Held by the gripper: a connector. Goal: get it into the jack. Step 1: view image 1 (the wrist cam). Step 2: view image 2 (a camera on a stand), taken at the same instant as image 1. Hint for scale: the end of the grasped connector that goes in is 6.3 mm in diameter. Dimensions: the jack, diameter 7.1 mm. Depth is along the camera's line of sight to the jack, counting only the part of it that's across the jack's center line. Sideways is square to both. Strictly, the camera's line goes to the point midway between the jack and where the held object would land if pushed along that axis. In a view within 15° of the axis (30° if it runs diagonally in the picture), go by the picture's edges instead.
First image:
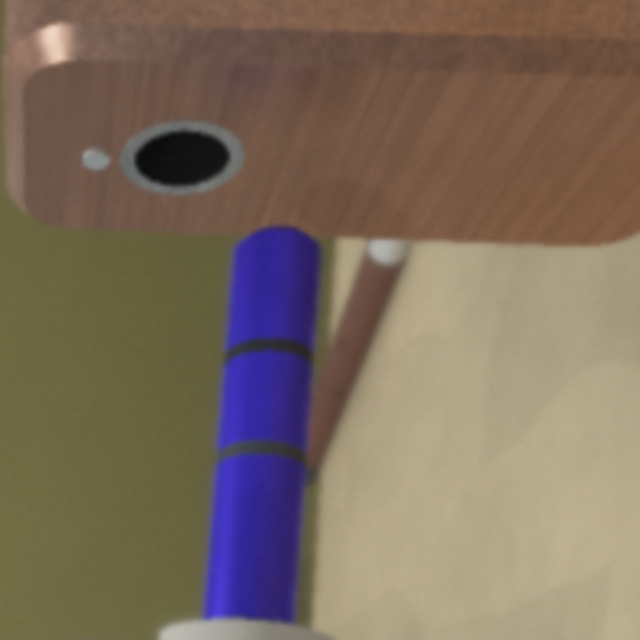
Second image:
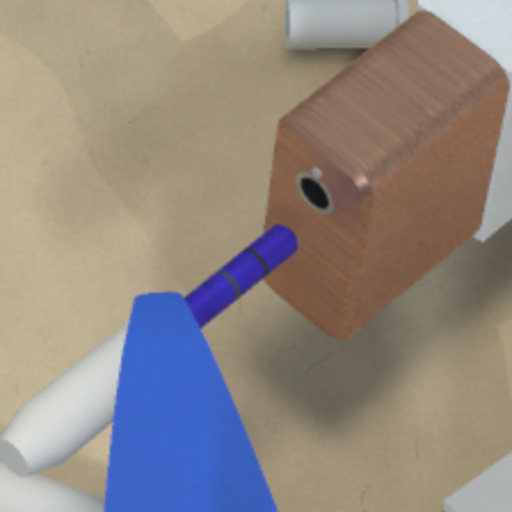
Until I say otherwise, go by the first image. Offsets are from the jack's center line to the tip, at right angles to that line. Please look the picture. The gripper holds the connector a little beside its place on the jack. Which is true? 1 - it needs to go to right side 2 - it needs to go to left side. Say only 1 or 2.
2
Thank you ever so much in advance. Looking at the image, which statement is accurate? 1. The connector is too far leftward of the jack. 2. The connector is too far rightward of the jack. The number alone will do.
2
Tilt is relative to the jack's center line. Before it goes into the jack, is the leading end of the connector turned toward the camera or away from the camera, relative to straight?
away
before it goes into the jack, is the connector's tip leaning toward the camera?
no
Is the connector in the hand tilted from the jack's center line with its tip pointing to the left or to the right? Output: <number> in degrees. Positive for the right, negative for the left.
2.5
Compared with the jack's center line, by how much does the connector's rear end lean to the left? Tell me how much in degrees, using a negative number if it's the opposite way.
2.5
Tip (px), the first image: [278, 242]
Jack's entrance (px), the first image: [181, 159]
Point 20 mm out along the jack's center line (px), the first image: [171, 418]
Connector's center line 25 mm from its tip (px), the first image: [252, 571]
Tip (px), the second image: [288, 236]
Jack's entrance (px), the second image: [314, 193]
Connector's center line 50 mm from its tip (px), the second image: [99, 388]
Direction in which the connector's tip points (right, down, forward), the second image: [0.72, -0.51, 0.46]
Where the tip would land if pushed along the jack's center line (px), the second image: [311, 217]
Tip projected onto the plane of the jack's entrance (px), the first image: [280, 161]
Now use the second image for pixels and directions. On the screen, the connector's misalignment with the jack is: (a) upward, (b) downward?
(b) downward
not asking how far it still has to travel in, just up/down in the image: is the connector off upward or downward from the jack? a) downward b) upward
a
